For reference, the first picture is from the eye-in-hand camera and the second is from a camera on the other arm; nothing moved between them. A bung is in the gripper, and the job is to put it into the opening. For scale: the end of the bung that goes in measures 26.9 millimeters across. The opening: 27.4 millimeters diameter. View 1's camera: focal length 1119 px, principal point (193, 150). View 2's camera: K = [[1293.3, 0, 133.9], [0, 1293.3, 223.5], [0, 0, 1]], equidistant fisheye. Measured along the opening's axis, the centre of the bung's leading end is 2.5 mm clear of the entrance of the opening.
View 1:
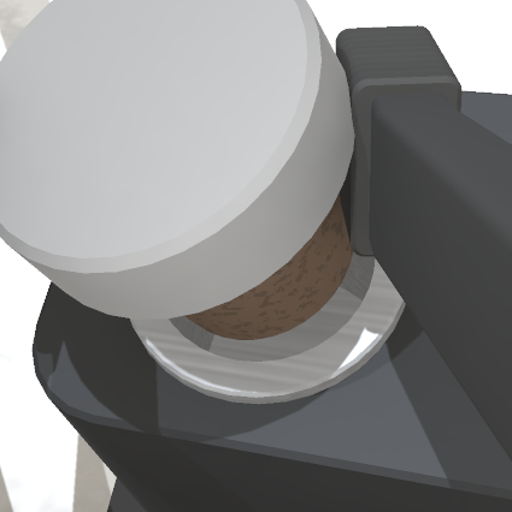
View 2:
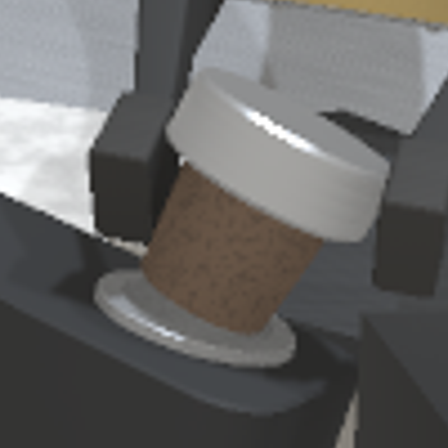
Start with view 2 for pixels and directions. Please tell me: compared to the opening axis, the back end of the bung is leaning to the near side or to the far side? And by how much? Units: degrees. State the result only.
near side, 2°
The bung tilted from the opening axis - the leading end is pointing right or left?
left
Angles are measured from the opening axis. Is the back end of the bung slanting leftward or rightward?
It slants rightward.
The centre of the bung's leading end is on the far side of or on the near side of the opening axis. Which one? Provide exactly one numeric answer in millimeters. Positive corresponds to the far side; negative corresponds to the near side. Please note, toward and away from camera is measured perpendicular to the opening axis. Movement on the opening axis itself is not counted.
0.0
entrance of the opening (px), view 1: (262, 256)
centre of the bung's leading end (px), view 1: (259, 246)
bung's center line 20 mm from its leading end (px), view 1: (192, 165)
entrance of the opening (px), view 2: (198, 309)
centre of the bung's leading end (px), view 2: (202, 295)
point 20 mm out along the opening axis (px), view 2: (232, 200)
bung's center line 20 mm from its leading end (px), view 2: (258, 195)
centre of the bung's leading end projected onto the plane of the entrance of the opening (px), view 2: (198, 309)
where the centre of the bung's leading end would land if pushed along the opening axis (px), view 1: (262, 256)
